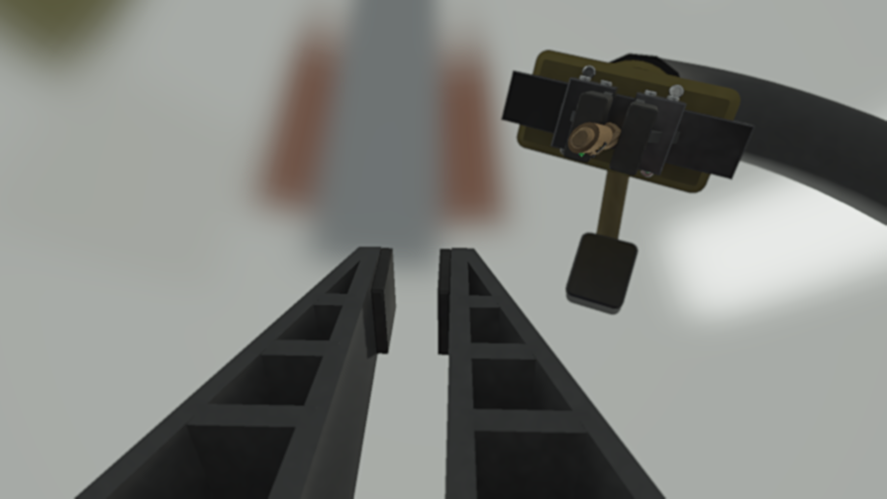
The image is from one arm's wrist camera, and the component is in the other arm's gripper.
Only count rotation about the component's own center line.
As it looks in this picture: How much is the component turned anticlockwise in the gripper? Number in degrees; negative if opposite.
-31

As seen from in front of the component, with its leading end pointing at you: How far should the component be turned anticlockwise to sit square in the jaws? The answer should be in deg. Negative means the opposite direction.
+31

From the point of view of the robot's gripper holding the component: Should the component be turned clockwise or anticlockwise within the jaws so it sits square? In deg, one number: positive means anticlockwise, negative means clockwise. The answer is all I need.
-31
